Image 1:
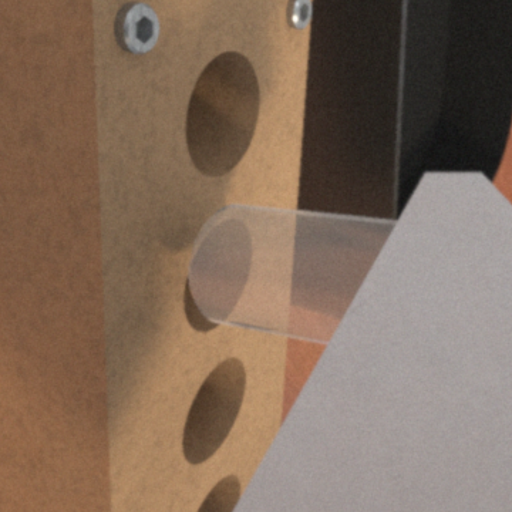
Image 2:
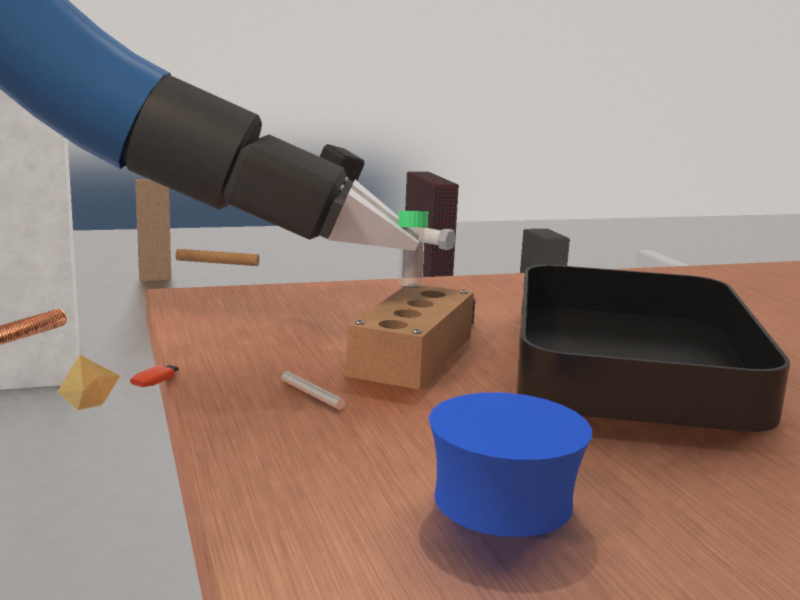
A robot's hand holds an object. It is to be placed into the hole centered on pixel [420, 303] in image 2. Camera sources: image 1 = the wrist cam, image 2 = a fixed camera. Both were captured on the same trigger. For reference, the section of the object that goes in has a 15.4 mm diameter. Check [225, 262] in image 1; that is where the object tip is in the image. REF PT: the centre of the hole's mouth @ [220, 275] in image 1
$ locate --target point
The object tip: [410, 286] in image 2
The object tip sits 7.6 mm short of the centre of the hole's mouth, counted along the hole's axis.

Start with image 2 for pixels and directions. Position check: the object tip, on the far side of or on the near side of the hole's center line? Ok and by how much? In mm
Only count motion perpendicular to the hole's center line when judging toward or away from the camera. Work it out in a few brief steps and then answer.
Image 2: leading end at [410, 286], hole at [420, 303]
Image 1: leading end at [225, 262], hole at [220, 275]
Let g be the gap along the axis, d the offset away from image 2's camera, and s the offset to the right in image 2
s ≈ -7.0 mm
In image 2 it looks 10.5 mm out along the axis: 0.96 g + 0.28 d = 10.5
In image 1 it looks 0.1 mm out along the axis: 0.87 g - 0.38 d + 0.31 s = 0.1
Solving: g = 7.6 mm, d = 11.4 mm
Final answer: far side, 11.4 mm
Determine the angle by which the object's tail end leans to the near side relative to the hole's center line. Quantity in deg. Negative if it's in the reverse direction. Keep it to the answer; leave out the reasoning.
-11
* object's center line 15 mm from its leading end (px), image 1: [325, 277]
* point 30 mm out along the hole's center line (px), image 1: [405, 332]
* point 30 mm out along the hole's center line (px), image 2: [422, 258]
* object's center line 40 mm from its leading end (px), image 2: [412, 225]
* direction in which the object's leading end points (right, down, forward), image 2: [-0.04, 1.00, 0.09]
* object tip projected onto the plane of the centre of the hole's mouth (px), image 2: [410, 298]
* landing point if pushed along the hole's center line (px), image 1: [176, 247]
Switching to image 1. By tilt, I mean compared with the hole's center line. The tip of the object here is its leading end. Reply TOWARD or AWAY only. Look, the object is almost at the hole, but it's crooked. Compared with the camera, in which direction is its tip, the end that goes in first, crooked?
AWAY
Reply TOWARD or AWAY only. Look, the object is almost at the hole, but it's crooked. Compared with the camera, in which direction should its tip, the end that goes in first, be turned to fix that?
TOWARD
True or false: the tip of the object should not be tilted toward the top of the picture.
False
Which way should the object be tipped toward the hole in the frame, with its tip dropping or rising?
rising
